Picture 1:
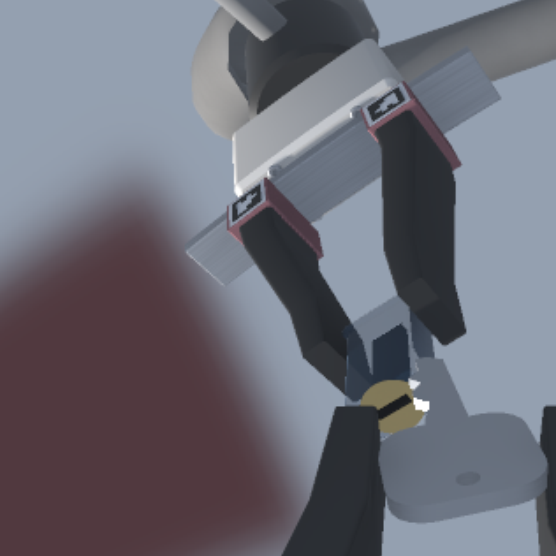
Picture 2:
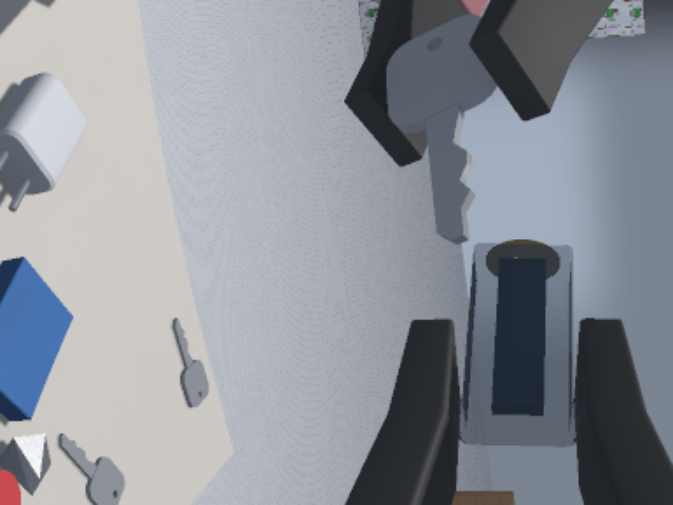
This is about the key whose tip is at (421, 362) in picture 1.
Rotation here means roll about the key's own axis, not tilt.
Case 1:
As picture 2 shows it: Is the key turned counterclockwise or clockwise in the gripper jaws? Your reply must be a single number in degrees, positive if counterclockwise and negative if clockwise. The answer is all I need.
-7

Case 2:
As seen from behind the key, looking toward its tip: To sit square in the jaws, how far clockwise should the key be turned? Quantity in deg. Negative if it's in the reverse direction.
7

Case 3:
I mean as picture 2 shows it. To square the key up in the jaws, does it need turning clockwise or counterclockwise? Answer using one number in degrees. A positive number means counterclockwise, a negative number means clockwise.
7
